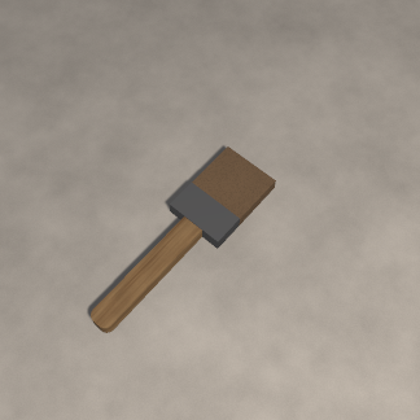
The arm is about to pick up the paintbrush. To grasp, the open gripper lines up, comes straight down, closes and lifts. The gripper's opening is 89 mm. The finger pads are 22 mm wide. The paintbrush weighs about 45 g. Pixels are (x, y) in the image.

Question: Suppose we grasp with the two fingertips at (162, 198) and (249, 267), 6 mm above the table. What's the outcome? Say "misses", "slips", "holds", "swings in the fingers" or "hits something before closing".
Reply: holds
